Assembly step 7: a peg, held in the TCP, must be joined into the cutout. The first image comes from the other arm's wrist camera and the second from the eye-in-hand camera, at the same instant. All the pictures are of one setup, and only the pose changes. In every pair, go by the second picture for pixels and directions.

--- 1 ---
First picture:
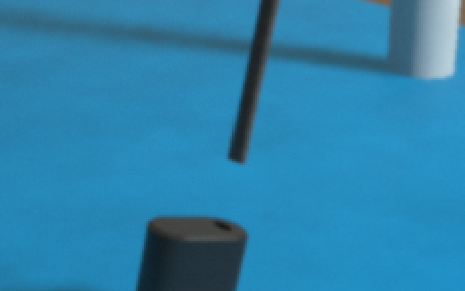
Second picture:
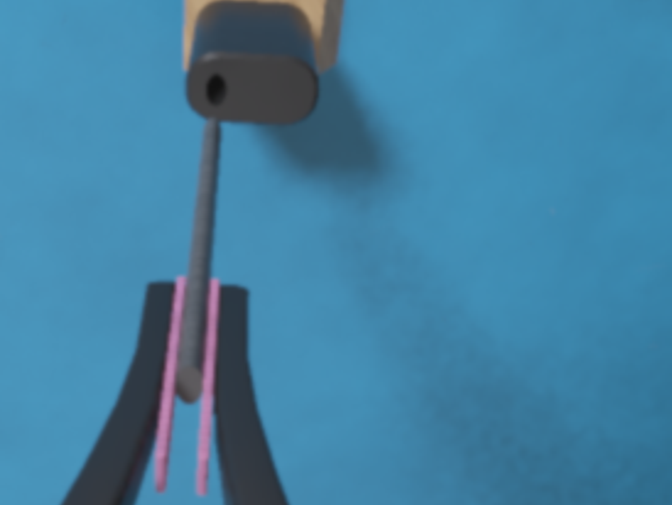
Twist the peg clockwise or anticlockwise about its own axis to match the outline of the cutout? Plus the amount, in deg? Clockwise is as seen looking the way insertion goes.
0 degrees
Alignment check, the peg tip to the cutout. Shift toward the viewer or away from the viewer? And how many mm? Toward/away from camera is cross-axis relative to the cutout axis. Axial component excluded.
0.0 mm
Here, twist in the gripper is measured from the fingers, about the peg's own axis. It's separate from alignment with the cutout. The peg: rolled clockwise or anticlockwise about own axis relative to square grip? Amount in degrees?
0 degrees
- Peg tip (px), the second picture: (212, 133)
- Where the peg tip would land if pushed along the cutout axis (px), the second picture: (216, 90)
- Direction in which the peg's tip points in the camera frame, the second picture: [0.03, -0.52, 0.85]

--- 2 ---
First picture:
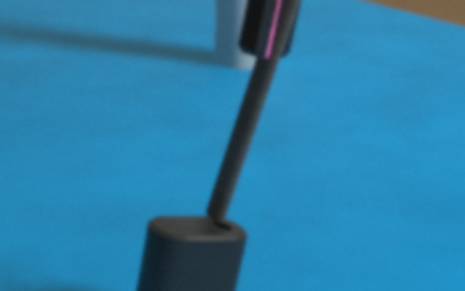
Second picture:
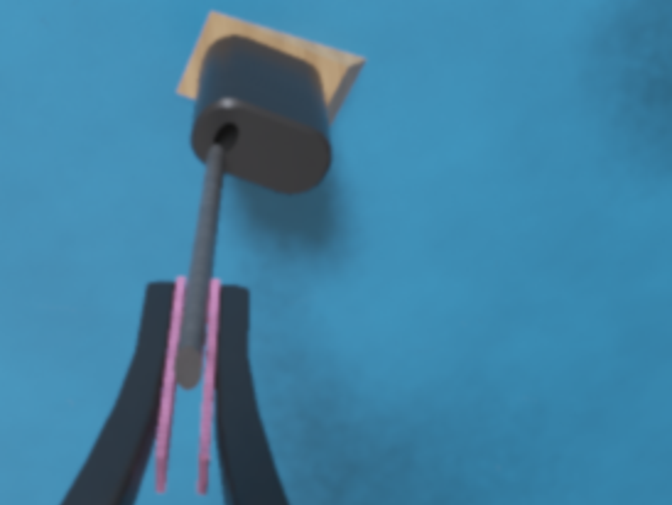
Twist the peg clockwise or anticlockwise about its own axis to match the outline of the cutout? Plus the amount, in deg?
20 degrees clockwise
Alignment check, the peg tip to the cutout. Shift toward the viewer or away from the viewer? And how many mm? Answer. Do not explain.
5.5 mm toward
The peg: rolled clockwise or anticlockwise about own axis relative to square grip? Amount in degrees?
0 degrees
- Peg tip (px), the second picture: (216, 160)
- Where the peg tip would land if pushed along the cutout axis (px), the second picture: (216, 158)
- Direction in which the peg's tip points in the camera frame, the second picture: [0.04, -0.41, 0.91]

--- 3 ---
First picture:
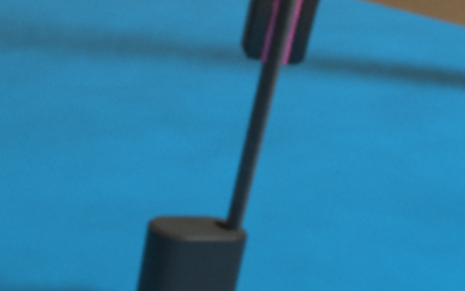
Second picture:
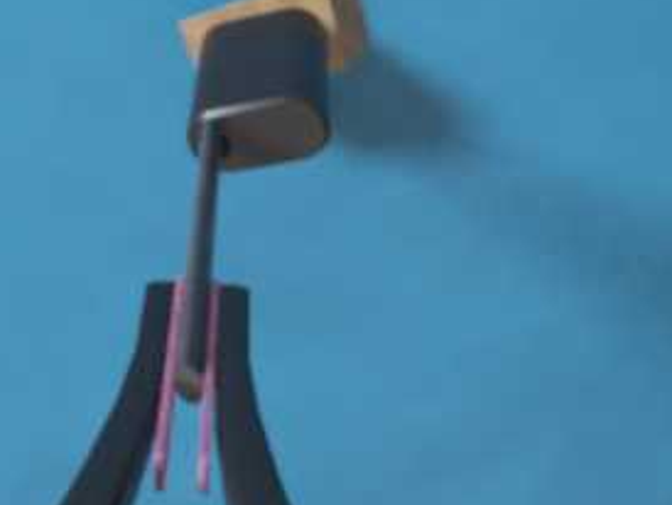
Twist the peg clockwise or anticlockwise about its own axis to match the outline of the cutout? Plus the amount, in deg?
6 degrees anticlockwise
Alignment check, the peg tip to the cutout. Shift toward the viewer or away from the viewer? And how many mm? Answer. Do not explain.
5.7 mm away
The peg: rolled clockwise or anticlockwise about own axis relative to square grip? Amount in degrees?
13 degrees anticlockwise
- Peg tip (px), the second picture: (212, 133)
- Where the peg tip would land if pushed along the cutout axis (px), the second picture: (213, 126)
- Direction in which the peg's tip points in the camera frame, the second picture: [0.03, -0.52, 0.85]
